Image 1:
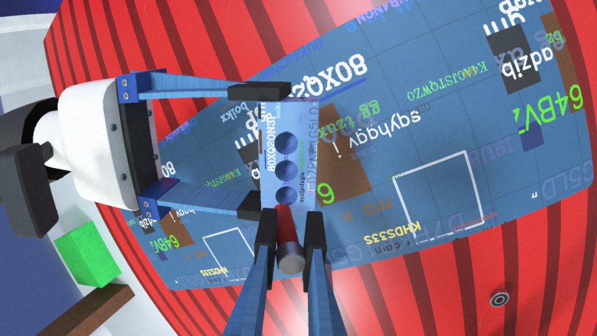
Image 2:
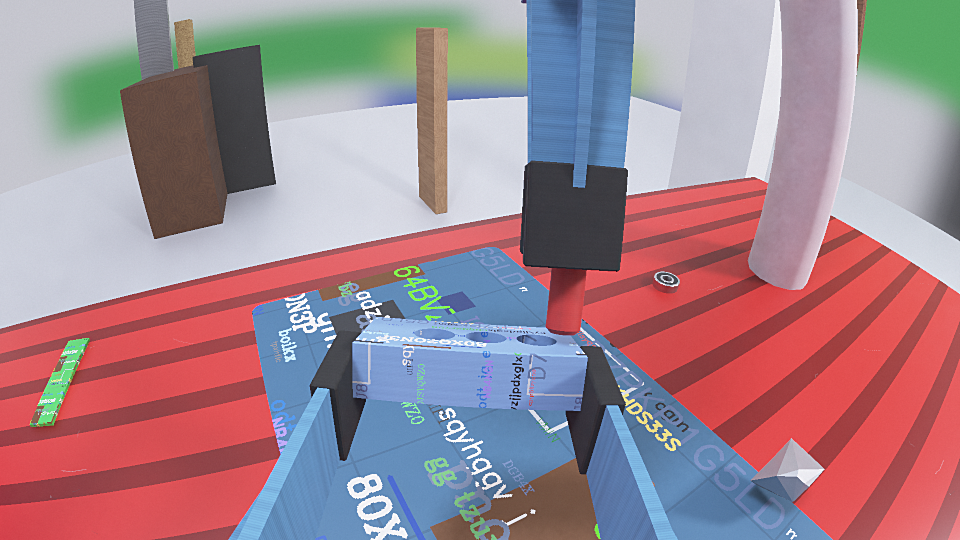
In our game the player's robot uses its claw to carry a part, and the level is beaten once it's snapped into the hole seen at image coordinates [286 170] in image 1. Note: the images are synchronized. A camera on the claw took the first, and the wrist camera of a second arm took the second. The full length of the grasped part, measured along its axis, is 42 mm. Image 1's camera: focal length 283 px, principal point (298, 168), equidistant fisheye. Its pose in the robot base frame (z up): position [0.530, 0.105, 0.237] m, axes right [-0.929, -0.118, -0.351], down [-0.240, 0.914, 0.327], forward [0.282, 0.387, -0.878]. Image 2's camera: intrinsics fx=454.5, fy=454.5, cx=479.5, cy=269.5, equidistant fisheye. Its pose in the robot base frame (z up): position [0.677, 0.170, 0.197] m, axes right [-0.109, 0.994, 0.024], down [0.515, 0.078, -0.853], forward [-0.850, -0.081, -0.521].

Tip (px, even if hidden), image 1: (281, 210)
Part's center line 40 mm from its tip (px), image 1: (291, 261)
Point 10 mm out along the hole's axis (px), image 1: (286, 179)
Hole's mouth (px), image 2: (485, 337)
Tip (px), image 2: (562, 333)
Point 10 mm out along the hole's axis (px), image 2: (488, 303)
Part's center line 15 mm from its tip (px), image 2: (568, 280)
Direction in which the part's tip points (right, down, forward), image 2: [-0.09, 1.00, 0.03]
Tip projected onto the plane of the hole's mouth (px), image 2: (561, 343)
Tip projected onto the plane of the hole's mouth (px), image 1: (281, 207)
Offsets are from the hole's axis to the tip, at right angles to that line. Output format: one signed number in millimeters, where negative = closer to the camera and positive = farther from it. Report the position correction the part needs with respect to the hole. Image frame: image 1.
-21
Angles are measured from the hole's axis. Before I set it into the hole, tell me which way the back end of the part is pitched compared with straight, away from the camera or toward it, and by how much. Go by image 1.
Away from the camera by 1.7°
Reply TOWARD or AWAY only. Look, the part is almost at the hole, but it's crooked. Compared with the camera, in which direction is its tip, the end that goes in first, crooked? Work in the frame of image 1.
TOWARD
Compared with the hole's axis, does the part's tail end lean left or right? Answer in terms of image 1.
Right
